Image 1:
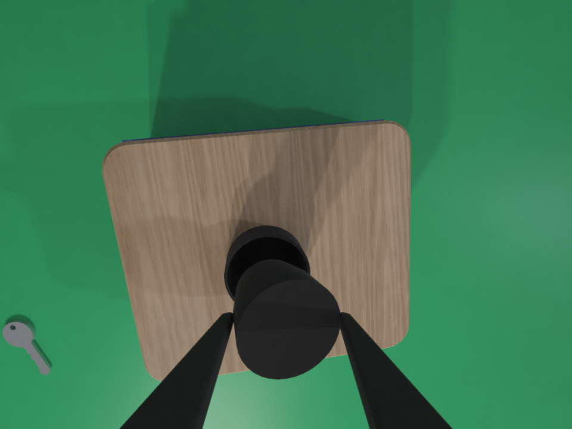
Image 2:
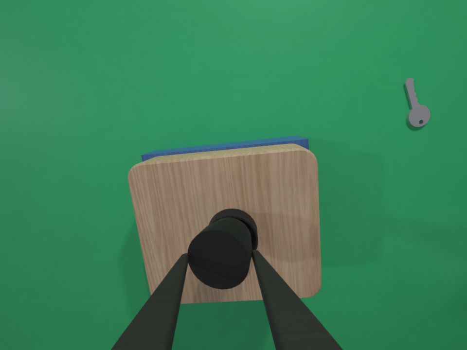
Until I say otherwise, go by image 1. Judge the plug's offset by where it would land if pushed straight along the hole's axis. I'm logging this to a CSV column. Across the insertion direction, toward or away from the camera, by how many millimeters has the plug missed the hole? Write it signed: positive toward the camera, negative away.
-4.7
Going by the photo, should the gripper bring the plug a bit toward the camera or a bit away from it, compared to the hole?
A bit toward the camera, 4.7 mm.
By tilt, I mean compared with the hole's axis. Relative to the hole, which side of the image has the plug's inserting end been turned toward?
Left
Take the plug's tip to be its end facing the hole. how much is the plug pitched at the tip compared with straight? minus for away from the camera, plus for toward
+2°
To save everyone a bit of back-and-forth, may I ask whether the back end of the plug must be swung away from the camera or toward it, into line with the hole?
Toward
